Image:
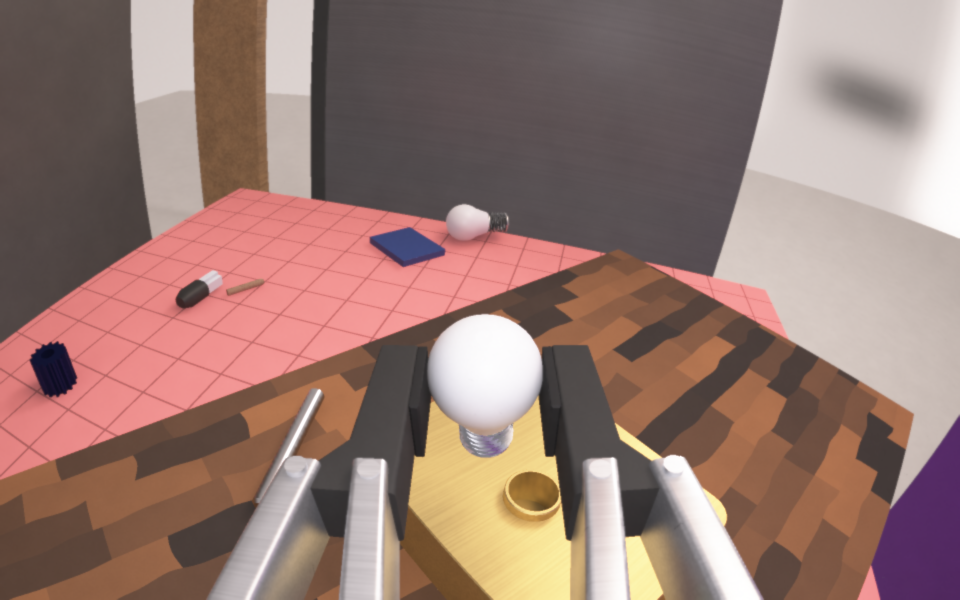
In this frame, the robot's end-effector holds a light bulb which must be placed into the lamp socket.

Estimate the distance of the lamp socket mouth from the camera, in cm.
19.3 cm
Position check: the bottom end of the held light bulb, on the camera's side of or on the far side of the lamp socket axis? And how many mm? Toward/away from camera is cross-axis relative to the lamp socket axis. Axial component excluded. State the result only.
5 mm to the camera's side
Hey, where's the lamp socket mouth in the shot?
(533, 490)
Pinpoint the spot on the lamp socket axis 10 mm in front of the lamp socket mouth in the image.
(538, 473)
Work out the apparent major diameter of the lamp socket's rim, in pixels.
51
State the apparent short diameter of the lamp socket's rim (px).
39
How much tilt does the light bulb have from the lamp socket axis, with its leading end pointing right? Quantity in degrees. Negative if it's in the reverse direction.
3
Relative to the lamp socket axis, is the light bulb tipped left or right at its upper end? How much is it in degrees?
3° left
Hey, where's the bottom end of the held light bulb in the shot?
(486, 435)
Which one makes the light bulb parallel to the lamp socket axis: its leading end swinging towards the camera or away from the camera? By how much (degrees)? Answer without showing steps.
18° towards
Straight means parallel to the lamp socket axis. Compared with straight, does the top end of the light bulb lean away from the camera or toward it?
toward
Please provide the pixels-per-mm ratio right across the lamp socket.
2.8
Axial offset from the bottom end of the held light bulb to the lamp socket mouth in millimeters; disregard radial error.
28 mm
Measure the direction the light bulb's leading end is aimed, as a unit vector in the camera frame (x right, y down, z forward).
[0.02, 0.66, 0.75]
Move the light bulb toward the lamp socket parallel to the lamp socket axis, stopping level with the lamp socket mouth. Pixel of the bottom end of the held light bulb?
(477, 490)
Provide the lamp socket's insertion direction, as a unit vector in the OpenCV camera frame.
[-0.10, 0.85, 0.51]
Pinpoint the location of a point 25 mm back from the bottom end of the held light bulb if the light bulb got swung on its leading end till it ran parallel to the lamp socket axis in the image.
(495, 374)
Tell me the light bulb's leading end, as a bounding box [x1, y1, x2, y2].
[461, 414, 510, 457]
